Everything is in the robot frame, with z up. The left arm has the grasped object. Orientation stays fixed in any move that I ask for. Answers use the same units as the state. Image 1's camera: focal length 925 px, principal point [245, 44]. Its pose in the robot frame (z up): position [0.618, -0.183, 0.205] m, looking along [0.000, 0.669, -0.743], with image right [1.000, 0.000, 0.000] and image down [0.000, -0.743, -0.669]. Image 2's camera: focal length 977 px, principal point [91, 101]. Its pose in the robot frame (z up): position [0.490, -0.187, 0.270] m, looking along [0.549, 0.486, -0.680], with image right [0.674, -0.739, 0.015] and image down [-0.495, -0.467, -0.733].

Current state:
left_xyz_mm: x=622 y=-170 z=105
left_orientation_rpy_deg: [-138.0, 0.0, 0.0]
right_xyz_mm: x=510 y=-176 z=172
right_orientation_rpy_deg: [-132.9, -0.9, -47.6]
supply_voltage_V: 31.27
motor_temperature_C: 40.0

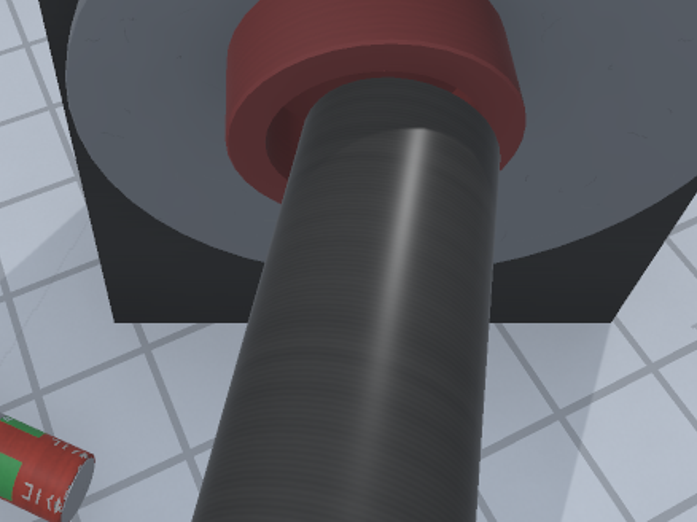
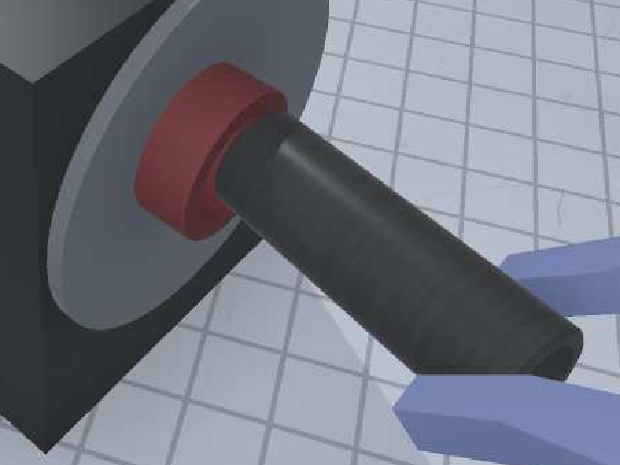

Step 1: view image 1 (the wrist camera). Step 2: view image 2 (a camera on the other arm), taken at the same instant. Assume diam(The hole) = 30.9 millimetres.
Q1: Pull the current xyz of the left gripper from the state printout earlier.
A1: x=622 y=-170 z=105
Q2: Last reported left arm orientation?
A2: [-138.0, 0.0, 0.0]
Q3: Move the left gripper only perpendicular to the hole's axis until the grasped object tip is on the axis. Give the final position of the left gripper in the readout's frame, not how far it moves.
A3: x=619 y=-170 z=102
